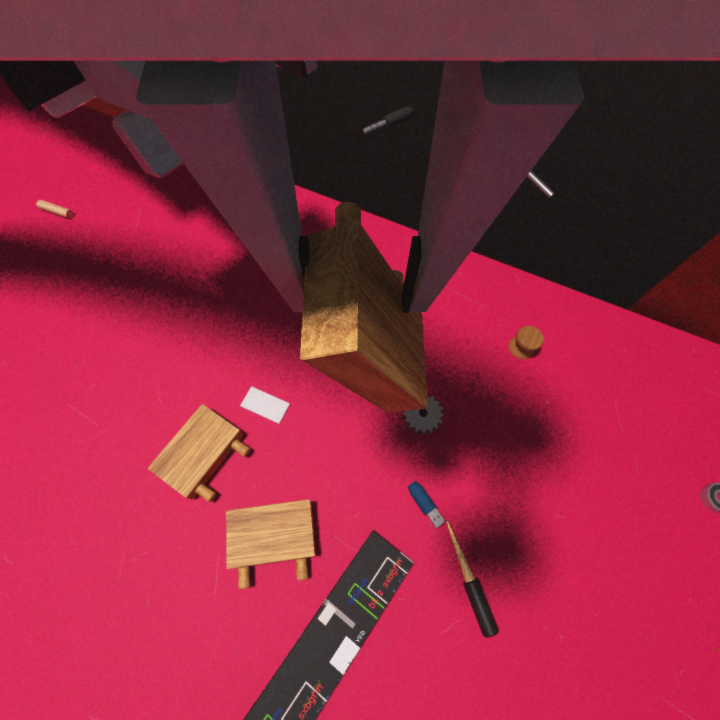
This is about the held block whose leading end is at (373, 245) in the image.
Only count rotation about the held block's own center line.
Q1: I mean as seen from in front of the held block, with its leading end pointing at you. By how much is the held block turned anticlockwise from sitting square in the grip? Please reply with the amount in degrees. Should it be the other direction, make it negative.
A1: -24

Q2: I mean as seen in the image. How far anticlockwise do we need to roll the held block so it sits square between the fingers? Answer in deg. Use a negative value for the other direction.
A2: -24

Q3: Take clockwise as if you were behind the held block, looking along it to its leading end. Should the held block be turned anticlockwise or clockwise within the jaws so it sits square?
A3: Clockwise

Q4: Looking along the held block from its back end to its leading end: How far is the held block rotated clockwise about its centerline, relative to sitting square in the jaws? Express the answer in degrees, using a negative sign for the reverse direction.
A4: -24
